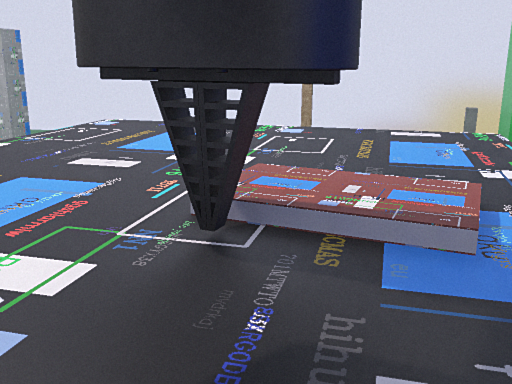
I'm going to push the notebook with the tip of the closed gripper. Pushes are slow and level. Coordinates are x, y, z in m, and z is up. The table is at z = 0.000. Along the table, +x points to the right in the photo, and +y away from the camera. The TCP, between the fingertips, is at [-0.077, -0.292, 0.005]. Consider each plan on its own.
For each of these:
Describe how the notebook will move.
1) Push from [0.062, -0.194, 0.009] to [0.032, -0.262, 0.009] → It slides, and turns clockwise by about 30° (seen from above).
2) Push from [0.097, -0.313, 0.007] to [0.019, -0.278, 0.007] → It slides, and turns clockwise by about 5° (seen from above).
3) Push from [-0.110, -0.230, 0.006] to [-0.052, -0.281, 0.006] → It slides, and turns counterclockwise by about 25° (seen from above).
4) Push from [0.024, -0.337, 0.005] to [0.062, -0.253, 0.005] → It slides, and turns counterclockwise by about 35° (seen from above).
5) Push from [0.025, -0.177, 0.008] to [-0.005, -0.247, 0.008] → It slides along with almost no turn.
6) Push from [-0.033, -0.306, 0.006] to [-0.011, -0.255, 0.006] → It slides along with almost no turn.
